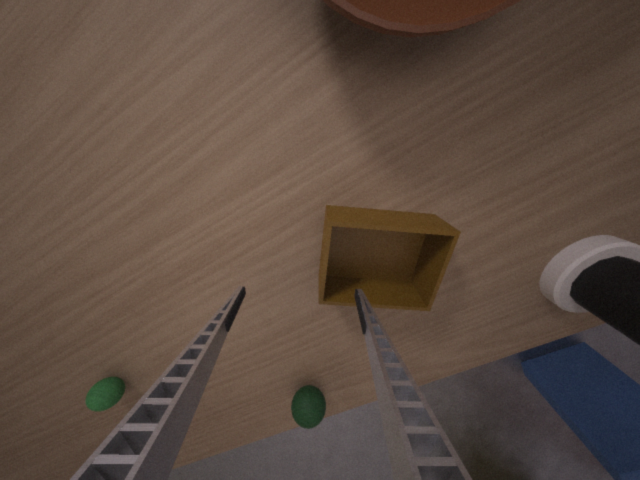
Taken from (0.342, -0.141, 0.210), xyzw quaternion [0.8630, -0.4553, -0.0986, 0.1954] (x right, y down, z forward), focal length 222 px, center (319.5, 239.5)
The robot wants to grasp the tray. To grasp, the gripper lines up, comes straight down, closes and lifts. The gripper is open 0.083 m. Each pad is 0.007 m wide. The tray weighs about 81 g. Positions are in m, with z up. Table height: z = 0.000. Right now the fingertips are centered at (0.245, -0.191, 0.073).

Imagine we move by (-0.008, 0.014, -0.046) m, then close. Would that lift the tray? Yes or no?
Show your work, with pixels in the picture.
Open fingertips: (242, 258) and (330, 260)
Their height above the table: 0.027 m
Way in: clear.
The fingers overlap it by 0.018 m from their tips.
Width at the pads: 0.003 m
Once gripped, the pads press on it head-on.
Weight: about 81 g
Center of mass: (376, 255), 0.053 m horizontally from the middle of where it's gripped
The pads can hold that.
Answer: Yes
